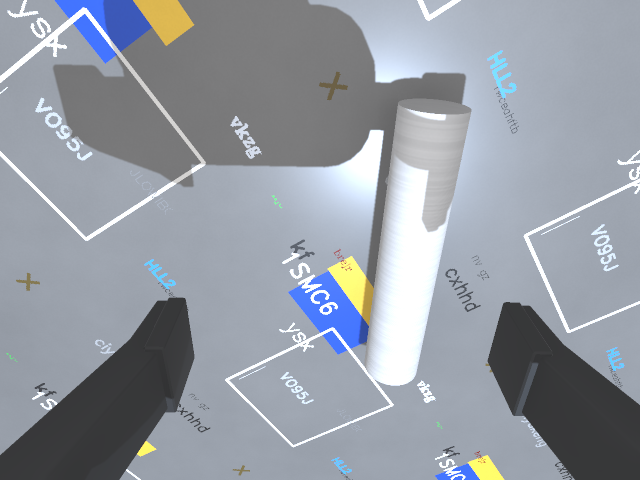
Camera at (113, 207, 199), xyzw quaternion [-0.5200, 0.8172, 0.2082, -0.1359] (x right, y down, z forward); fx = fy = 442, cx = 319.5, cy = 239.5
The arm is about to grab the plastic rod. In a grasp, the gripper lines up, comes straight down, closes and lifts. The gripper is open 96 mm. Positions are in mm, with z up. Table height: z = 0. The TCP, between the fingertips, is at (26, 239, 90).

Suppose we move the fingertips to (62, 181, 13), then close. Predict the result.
It's held firmly, and lifts cleanly.

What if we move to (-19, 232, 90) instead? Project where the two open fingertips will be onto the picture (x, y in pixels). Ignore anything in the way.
(277, 411) and (545, 413)

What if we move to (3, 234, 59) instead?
(251, 313) and (492, 316)
